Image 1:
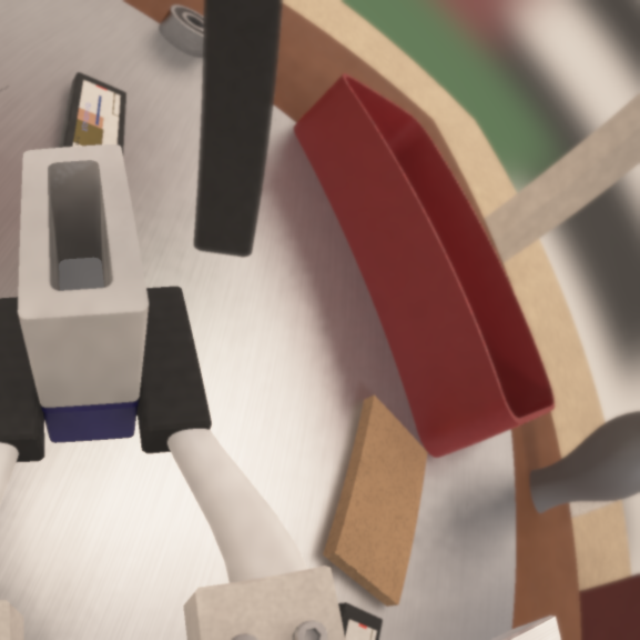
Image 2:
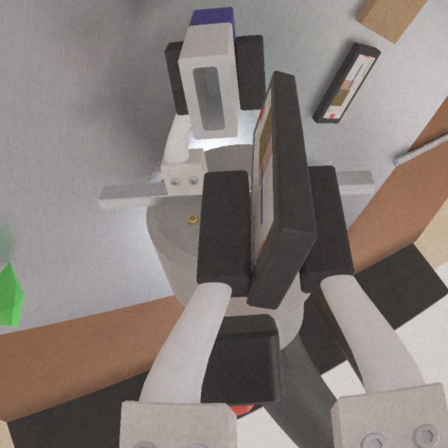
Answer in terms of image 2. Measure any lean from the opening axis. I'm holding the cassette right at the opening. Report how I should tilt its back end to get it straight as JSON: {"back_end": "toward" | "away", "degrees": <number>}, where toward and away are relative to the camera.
{"back_end": "away", "degrees": 8}
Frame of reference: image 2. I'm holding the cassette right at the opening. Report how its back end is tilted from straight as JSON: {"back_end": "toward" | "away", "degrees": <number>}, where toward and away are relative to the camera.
{"back_end": "toward", "degrees": 8}
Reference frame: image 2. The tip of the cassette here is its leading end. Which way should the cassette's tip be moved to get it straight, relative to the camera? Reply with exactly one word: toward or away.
toward
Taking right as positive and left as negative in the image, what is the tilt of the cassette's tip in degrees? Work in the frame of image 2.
2°
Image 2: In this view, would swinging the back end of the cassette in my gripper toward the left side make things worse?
Yes
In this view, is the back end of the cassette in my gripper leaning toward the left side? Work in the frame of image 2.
Yes
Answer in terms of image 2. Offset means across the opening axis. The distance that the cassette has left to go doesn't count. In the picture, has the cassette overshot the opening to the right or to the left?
It has overshot to the right.
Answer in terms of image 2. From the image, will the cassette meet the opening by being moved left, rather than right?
Yes
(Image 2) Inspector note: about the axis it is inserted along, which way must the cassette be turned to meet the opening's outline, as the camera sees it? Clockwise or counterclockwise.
counterclockwise
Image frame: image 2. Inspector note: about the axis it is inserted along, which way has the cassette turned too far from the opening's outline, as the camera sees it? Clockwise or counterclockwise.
clockwise
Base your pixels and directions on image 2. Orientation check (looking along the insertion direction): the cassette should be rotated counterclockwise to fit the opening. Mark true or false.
True
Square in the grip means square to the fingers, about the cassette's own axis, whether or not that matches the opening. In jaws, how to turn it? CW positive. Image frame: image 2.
-19°
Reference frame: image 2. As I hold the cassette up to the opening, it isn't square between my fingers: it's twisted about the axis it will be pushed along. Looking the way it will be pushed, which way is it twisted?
Clockwise
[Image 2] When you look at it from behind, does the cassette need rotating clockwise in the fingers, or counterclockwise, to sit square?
counterclockwise
